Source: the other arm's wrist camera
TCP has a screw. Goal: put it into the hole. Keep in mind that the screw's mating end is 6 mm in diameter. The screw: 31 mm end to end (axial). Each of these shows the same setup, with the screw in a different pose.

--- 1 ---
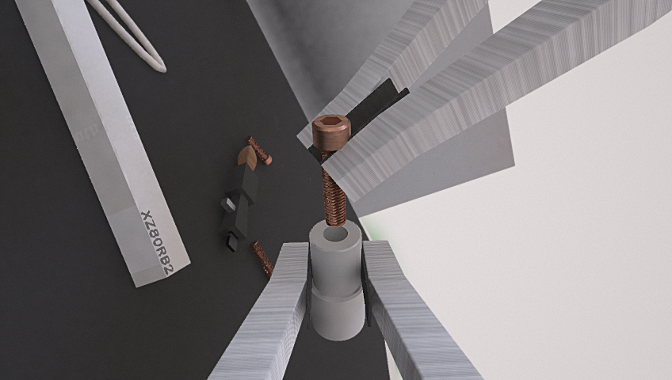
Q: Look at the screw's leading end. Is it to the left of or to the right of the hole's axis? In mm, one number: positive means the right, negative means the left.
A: 0.2
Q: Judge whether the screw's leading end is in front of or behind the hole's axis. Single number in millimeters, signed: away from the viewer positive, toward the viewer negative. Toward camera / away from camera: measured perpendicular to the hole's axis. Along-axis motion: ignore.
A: 0.1
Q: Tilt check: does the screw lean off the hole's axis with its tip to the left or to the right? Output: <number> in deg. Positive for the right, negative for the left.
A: 0.6
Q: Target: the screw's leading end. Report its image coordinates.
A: (335, 221)
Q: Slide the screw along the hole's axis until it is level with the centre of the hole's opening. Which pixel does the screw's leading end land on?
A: (336, 233)

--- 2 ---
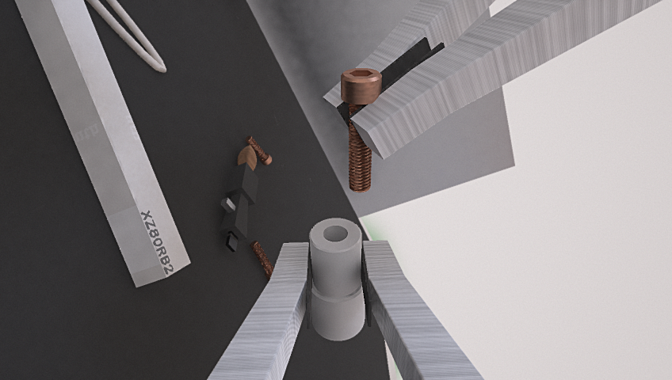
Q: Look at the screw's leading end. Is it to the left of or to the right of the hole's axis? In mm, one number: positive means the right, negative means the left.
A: 6.9
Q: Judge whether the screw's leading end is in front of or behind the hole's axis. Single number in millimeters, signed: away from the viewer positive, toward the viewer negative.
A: 1.2
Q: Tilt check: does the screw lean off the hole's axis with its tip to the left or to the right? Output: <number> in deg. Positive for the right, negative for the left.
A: 0.0
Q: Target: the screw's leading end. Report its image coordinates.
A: (359, 186)
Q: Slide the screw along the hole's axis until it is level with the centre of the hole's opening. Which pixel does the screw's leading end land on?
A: (359, 230)

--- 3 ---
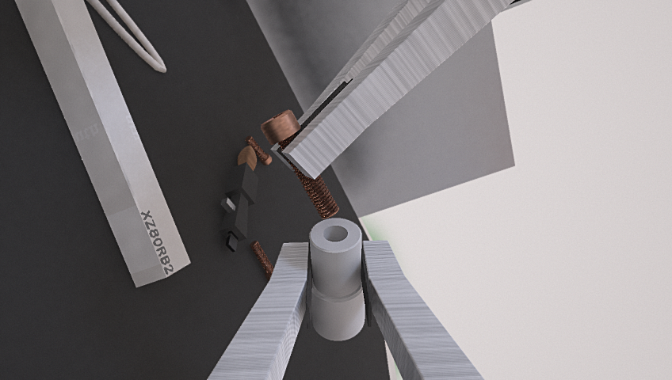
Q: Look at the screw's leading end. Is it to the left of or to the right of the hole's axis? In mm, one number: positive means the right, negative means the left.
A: -1.3
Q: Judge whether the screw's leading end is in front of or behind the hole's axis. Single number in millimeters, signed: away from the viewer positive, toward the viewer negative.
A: 1.6
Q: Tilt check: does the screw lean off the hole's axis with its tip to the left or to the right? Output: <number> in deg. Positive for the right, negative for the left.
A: 25.9
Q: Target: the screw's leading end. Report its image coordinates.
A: (330, 213)
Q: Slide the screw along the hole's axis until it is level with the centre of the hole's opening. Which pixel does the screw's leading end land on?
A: (330, 230)

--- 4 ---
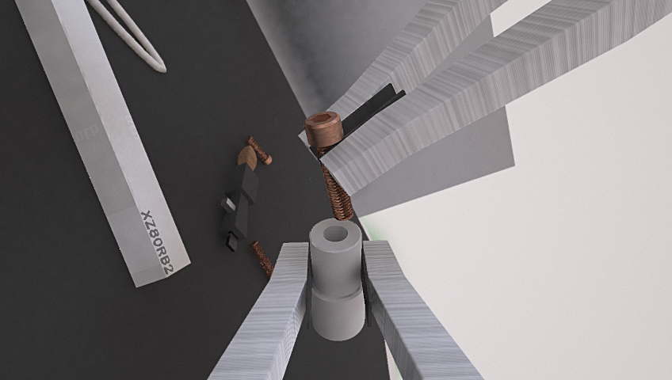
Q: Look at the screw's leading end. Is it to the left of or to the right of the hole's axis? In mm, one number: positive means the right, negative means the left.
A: 2.6
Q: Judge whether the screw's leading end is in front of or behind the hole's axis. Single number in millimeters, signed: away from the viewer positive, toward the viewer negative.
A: 3.3
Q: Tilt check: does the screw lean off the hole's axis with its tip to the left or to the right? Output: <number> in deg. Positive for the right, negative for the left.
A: 9.7
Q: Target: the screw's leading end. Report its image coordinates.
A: (343, 215)
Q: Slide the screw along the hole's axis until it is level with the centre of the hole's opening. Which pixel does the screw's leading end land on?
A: (344, 226)

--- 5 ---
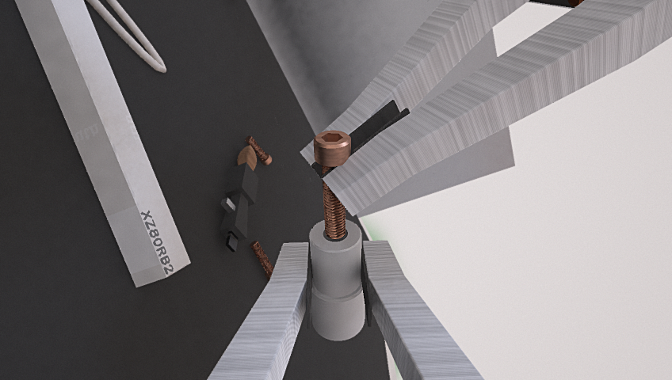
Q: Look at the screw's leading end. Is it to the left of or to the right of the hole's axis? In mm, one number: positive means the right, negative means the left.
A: 0.0
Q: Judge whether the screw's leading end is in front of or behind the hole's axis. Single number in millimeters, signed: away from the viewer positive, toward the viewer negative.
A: 0.0
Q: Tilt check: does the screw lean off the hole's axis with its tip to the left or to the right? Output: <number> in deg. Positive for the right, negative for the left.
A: 0.0
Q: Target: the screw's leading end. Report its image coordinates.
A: (335, 233)
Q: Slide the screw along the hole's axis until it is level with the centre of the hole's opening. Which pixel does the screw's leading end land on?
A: (335, 233)
